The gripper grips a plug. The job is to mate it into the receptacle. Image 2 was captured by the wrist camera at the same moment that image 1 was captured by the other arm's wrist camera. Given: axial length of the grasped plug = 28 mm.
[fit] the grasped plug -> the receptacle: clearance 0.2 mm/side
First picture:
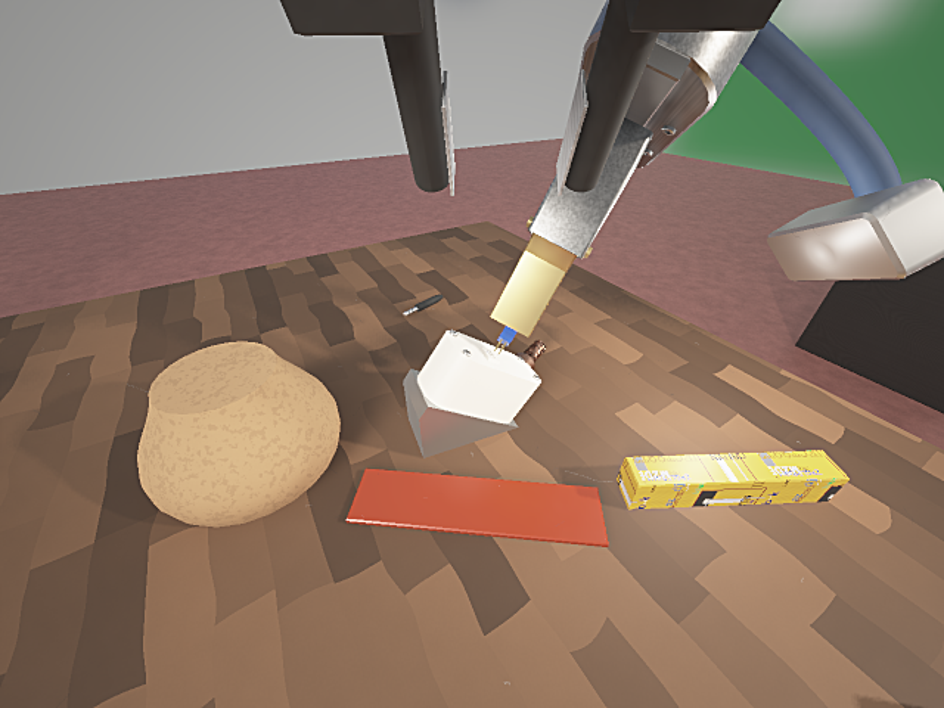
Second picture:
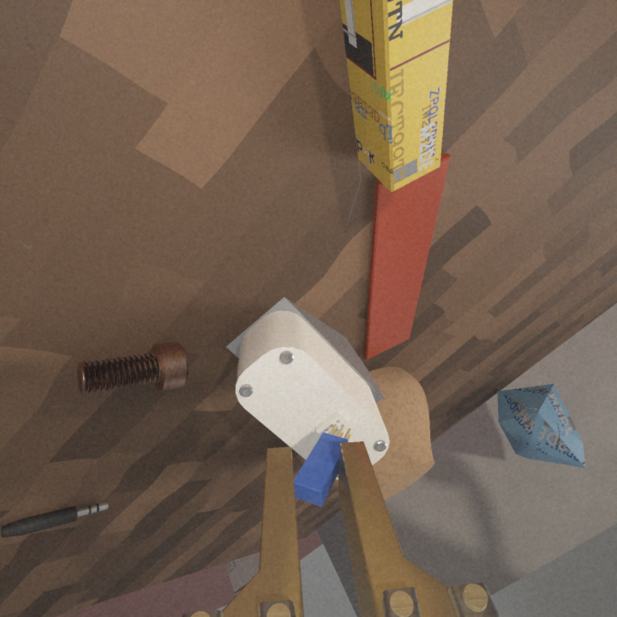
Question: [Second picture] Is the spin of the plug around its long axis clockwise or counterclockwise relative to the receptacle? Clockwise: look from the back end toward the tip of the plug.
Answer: Clockwise
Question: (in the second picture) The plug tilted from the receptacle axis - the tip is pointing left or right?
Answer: Right
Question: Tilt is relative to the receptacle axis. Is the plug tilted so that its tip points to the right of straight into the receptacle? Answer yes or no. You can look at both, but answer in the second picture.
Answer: yes
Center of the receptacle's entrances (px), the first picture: [490, 354]
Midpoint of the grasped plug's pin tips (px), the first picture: [496, 352]
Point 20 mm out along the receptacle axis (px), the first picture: [513, 322]
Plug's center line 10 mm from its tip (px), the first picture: [507, 335]
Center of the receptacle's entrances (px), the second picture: [334, 428]
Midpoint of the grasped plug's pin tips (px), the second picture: [342, 430]
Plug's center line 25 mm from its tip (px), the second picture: [312, 485]
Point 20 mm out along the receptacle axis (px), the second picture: [344, 471]
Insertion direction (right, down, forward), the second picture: [-0.09, -0.39, 0.92]
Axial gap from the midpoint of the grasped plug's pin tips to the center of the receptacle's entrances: 3.4 mm
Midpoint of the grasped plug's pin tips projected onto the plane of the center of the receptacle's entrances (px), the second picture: [340, 423]
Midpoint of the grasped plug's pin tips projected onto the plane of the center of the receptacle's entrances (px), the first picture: [493, 357]
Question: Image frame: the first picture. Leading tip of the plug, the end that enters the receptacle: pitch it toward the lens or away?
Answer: Away
